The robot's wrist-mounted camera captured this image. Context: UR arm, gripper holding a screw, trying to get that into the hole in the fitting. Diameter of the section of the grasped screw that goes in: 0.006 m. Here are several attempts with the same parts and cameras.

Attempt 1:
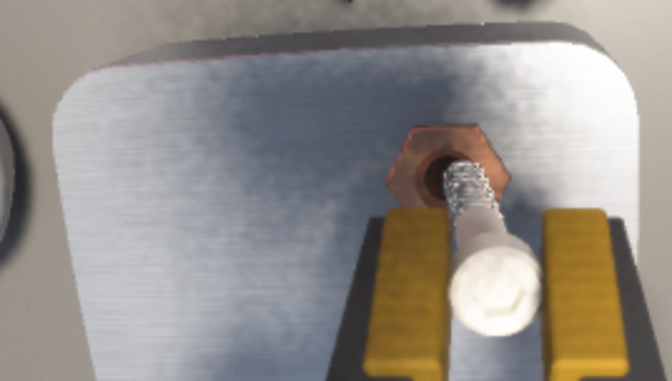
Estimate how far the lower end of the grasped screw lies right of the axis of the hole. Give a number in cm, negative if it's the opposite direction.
0.23
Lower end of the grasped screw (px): [464, 179]
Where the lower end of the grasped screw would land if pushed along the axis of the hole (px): [464, 178]

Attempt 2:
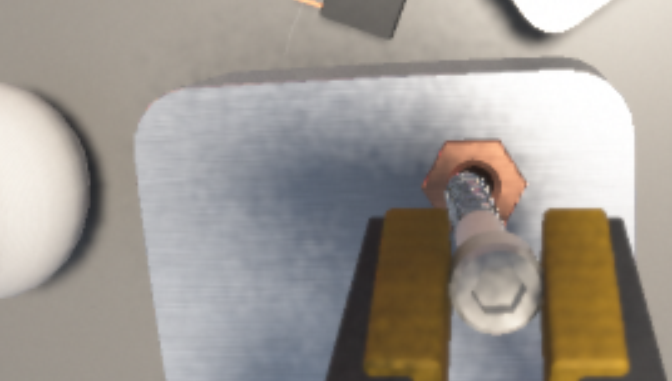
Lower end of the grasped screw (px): [466, 192]
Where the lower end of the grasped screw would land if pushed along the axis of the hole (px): [473, 159]

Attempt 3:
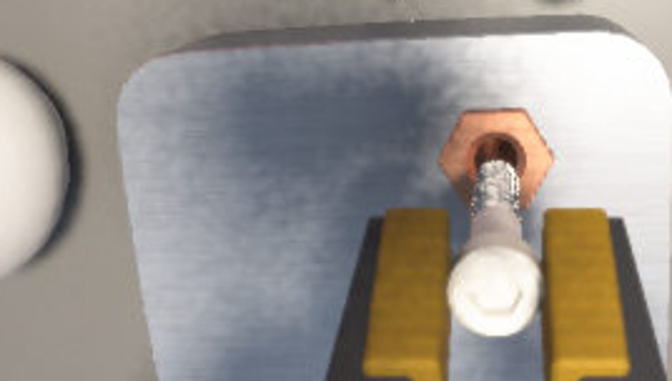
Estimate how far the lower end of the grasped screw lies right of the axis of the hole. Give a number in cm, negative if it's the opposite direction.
0.00
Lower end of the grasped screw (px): [496, 179]
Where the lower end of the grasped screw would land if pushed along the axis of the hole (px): [496, 161]

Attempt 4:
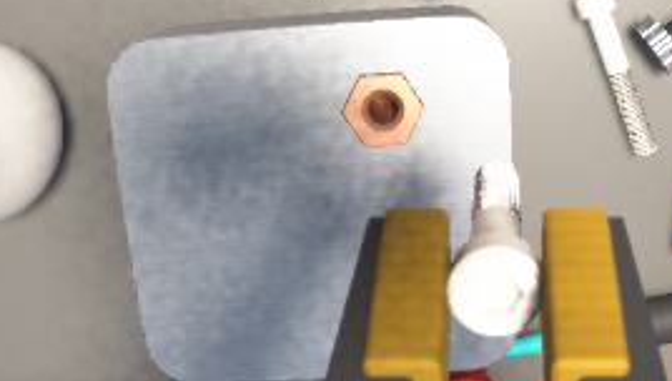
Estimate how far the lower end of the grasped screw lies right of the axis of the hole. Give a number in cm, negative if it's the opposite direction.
1.76
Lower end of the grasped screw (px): [496, 179]
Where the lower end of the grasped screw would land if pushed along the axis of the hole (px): [466, 95]
